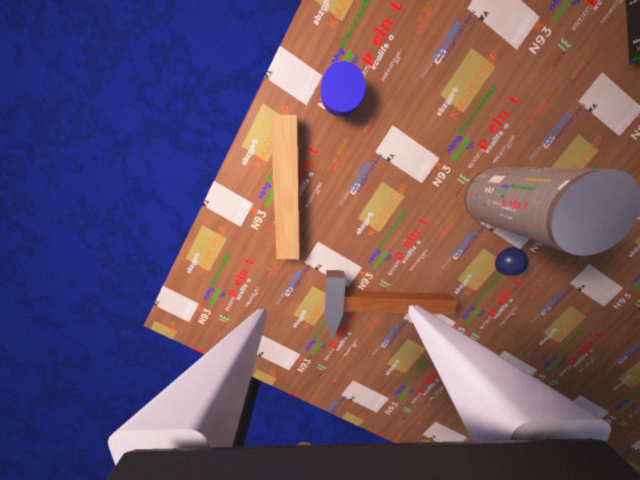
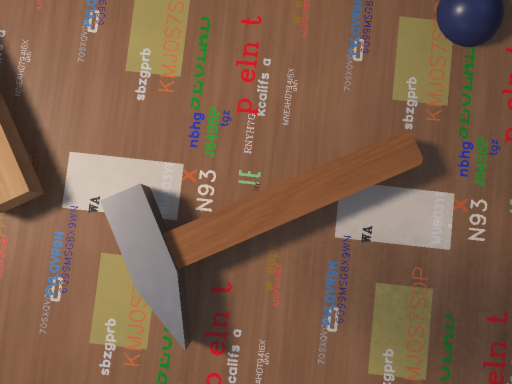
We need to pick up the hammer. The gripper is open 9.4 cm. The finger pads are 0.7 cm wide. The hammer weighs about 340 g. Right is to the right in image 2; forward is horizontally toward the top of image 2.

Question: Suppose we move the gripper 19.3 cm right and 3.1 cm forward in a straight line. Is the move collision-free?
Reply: Yes
